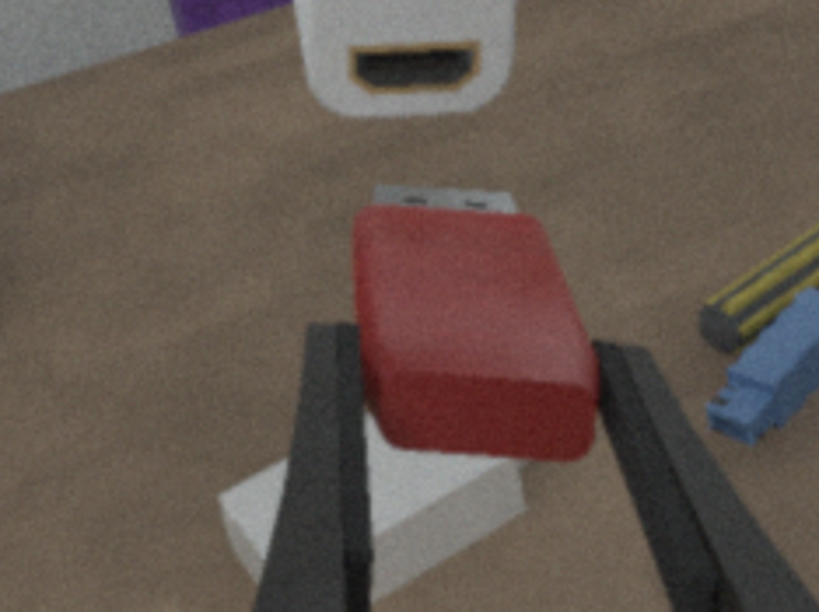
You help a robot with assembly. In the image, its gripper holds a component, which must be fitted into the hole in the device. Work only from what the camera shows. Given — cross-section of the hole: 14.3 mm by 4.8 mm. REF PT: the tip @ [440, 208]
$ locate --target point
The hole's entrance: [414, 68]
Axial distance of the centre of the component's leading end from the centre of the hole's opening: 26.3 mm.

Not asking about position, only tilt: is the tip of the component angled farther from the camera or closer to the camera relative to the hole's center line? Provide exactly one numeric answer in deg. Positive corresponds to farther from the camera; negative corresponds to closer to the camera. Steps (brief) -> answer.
Tip at [440, 208]
30 mm back along its center line: [470, 341]
If it were straight, that would be at [501, 410]
The difference has a component of 68.7 px closer to the camera
At about 9.88 px/mm, that's 68.7 / 9.88 = 7.0 mm
Its rear end leans asin(7.0 / 30) = 13° that way, so its tip points farther from the camera
So: 13
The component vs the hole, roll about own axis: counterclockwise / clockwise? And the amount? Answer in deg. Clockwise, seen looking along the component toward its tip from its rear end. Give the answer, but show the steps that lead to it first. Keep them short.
Across its tip, its midline runs from [373, 204] to [508, 213]
Matched to the hole, that would run from [373, 209] to [508, 208]
So it's rolled about 4° clockwise
So: clockwise, 4°
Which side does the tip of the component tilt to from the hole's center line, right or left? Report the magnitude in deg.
right, 1°
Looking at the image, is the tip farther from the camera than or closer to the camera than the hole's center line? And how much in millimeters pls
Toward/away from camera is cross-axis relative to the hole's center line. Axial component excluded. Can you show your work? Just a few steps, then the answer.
Tip at [440, 208], hole at [414, 68]
Gap along the axis ≈ 26.3 mm
Pushed straight in, it lands at [403, 85]
Its miss has a component of 12.8 px farther from the camera
Scale that way ≈ 7.38 px/mm
Offset = 12.8 / 7.38 = 1.7 mm
So: farther, 1.7 mm
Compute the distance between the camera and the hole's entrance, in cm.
18.2 cm
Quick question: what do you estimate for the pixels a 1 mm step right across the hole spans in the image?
8.3
